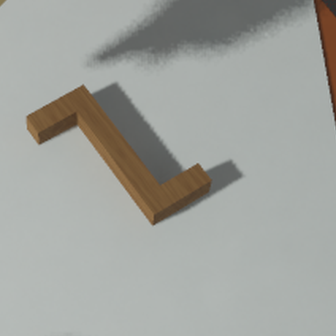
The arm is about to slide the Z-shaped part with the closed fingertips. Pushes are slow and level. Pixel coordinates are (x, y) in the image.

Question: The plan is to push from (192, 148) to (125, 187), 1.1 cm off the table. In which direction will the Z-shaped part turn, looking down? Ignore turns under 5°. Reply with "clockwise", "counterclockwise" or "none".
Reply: clockwise
